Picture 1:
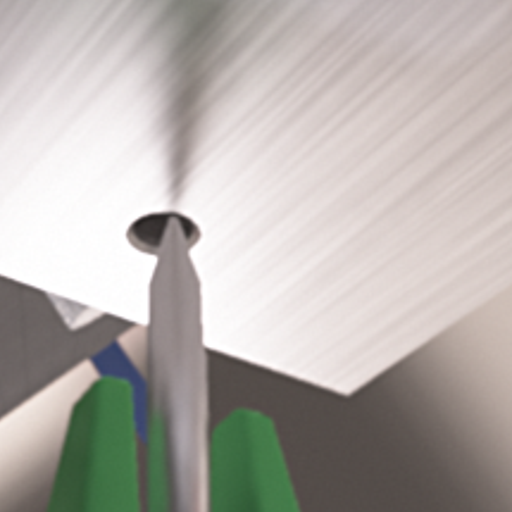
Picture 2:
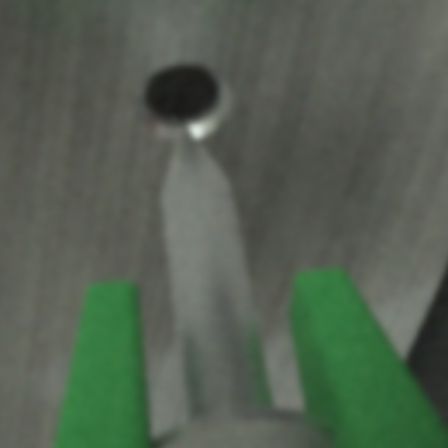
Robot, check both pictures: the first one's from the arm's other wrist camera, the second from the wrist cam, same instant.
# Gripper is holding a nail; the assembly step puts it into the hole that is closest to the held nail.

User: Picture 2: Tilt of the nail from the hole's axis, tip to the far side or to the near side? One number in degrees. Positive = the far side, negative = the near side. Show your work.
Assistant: If it were straight, the nail would be seen about 38° from end-on
It's seen about 38° from end-on
Its tail end leans 38 - 38 = 0°
Answer: 0
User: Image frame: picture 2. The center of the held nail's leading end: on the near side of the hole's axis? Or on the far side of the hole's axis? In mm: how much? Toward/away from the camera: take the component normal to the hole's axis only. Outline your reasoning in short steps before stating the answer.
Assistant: Picture 2: tip at (186, 131), hole at (183, 102)
Picture 1: tip at (173, 218), hole at (163, 234)
Let g be the gap along the axis, d the offset away from picture 2's camera, and s the offset to the right in picture 2
s ≈ -0.2 mm
In picture 2 it looks 2.6 mm out along the axis: 0.6 g + 0.8 d = 2.6
In picture 1 it looks -1.6 mm out along the axis: 0.8 g - 0.58 d - 0.18 s = -1.6
Solving: g = 0.2 mm, d = 3.1 mm
Answer: Far side, 3.1 mm
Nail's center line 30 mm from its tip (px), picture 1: (178, 495)
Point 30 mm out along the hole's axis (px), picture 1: (165, 508)
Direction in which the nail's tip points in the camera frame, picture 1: [-0.03, -0.70, 0.72]
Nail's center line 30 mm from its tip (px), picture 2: (228, 401)
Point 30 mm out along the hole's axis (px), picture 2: (226, 371)
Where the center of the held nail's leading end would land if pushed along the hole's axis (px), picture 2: (186, 130)
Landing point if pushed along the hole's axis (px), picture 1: (173, 217)
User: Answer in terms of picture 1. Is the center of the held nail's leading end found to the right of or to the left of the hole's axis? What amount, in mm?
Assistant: Right, 1.1 mm
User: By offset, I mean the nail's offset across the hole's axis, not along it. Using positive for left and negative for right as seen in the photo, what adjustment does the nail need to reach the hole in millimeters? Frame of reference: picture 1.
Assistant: +1.1 mm
